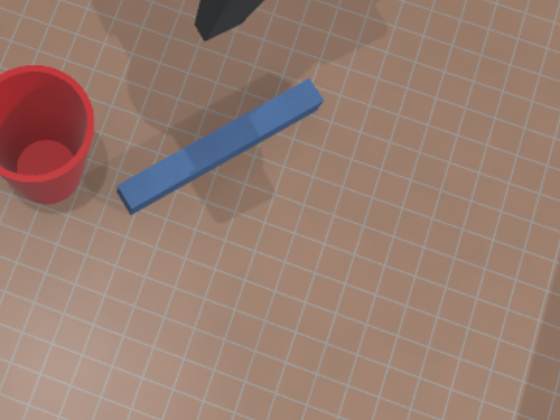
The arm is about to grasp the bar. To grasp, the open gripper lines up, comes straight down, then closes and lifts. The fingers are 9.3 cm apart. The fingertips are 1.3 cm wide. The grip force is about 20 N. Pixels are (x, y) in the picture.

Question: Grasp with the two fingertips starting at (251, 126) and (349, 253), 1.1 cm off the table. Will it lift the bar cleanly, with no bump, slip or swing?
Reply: No
